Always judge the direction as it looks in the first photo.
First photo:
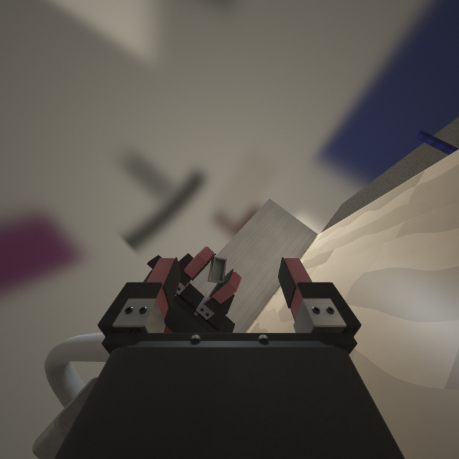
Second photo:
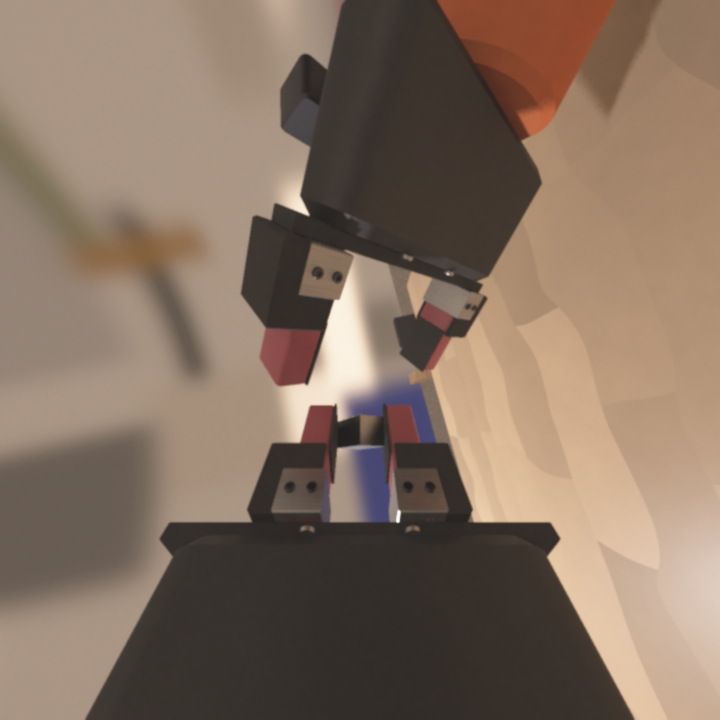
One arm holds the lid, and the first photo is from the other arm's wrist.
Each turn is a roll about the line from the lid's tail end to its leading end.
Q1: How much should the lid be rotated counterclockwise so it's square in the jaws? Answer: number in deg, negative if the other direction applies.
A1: -30.7
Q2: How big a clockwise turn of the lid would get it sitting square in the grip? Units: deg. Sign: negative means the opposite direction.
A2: 30.7
